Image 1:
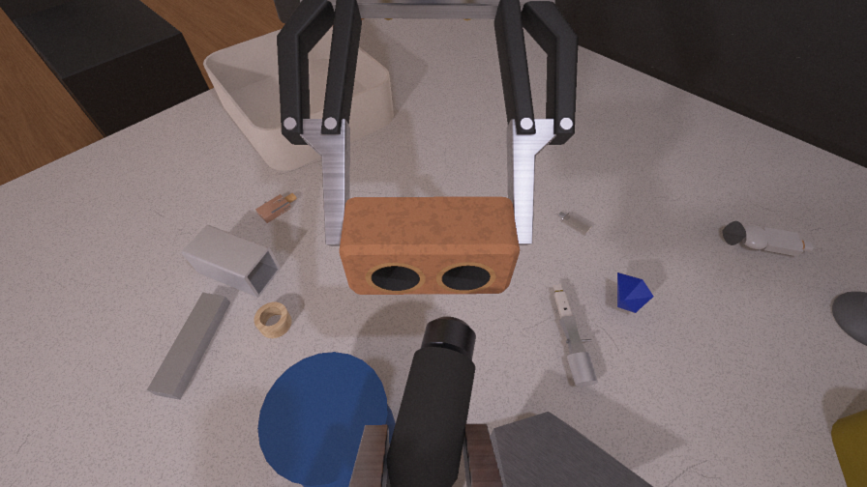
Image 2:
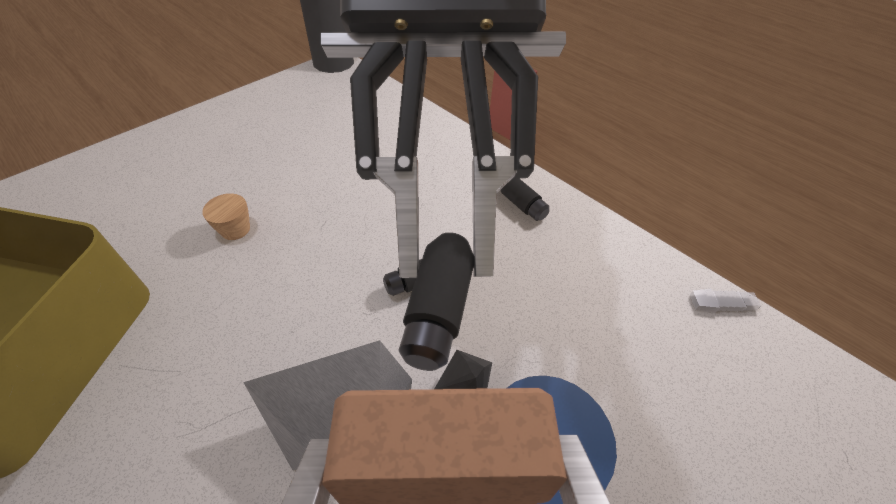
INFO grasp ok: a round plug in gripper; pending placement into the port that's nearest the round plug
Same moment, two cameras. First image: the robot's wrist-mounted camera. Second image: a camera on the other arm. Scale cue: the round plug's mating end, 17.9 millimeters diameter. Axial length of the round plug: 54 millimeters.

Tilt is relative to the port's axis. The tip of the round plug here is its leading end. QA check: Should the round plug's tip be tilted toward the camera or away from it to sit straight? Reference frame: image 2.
The tip should be tilted 5° toward the camera.
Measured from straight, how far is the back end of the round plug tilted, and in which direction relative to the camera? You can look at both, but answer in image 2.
5°, toward the camera
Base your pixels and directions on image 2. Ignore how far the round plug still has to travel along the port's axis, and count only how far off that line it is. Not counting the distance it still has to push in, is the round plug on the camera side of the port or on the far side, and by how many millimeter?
On the far side, 2.6 mm.
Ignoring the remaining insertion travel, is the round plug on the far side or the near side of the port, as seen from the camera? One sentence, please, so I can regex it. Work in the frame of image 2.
It is on the far side.
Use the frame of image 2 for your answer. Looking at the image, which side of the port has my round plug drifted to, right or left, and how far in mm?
Right, 5.9 mm
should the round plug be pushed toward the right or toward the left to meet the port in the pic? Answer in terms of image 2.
toward the left
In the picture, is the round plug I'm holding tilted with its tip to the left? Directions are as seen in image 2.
Yes
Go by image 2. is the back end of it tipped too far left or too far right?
right
